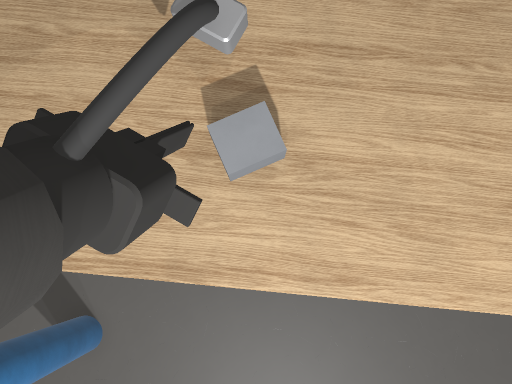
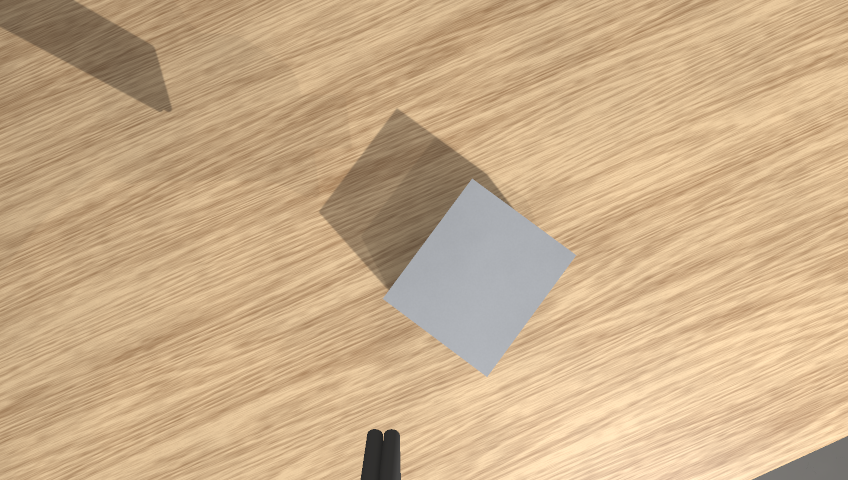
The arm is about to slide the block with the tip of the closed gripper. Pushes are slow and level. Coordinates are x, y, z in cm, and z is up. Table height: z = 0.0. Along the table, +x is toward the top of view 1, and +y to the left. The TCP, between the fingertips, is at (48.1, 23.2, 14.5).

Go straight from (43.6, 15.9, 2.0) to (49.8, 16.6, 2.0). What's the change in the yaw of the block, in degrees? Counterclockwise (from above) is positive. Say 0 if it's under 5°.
28
